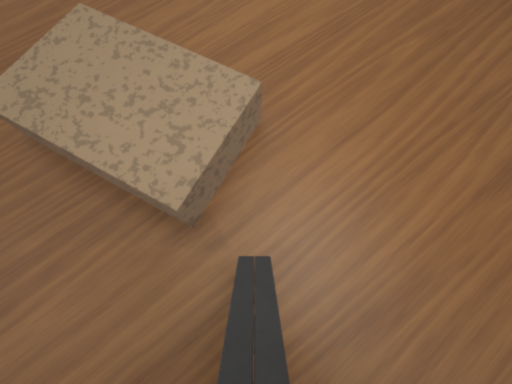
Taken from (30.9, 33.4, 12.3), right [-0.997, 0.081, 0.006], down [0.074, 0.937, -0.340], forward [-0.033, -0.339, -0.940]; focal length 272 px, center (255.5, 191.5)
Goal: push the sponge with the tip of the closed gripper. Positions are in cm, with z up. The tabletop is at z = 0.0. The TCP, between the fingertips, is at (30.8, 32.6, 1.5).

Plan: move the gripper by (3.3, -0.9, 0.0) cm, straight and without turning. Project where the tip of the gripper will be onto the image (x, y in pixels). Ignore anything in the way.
(168, 250)

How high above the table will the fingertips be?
1.5 cm

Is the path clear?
Yes.

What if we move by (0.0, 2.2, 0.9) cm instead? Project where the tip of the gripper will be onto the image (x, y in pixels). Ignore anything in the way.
(259, 337)

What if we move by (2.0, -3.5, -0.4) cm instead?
(201, 190)
